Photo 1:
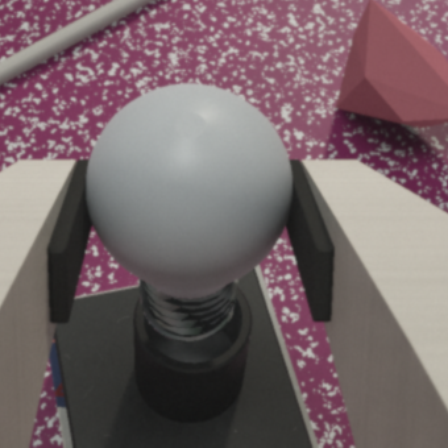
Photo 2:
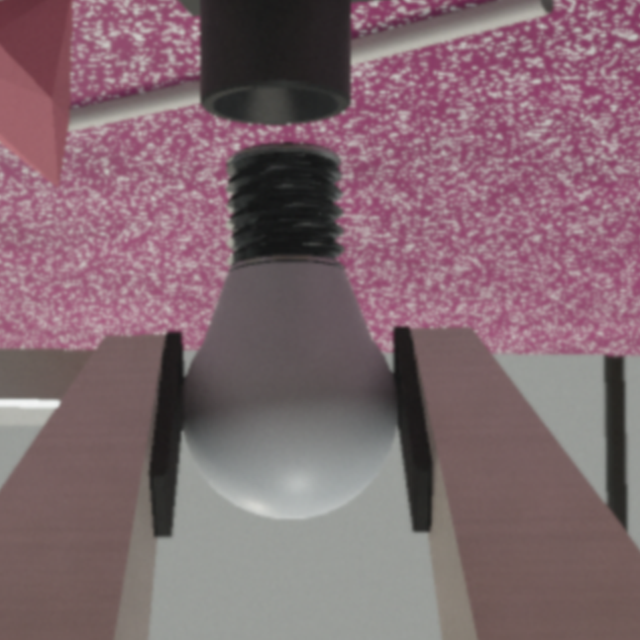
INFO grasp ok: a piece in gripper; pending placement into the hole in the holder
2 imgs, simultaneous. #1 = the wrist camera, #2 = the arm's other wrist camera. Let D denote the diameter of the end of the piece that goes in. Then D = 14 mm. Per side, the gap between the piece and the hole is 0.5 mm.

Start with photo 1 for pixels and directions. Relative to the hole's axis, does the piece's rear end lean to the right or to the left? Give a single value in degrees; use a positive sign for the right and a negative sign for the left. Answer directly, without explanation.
-1
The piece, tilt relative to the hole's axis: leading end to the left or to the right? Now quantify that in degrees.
1° right
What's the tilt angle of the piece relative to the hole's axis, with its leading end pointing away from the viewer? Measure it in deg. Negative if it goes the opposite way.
3
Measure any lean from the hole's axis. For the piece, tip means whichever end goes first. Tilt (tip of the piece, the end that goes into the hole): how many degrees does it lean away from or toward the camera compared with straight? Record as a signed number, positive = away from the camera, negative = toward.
3°
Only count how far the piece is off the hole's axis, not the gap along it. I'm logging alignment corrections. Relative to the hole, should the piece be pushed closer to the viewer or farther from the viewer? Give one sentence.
It should be pushed farther from the viewer.
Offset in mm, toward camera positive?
0.9 mm
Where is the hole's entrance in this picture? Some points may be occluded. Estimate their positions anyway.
(193, 317)
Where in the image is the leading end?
(187, 300)
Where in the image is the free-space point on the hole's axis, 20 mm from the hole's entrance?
(197, 243)
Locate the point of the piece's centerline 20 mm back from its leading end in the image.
(188, 228)
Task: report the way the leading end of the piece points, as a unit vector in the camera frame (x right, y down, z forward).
[-0.02, 0.59, 0.81]
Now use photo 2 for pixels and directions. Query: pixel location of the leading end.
(283, 158)
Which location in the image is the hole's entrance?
(275, 106)
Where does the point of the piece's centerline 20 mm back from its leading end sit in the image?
(287, 326)
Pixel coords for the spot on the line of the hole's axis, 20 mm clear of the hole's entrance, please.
(275, 273)
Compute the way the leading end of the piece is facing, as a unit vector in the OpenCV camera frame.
[-0.02, -0.99, 0.14]
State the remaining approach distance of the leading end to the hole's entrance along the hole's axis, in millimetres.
6.6 mm
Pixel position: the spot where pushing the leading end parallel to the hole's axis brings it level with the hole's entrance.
(283, 103)
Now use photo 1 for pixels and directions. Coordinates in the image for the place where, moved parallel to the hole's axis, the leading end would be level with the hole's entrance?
(186, 322)
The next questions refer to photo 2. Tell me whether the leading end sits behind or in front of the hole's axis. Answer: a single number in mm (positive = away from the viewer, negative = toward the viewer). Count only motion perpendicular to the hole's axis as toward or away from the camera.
-0.9
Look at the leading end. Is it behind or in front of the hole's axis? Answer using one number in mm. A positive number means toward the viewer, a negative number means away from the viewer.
0.9
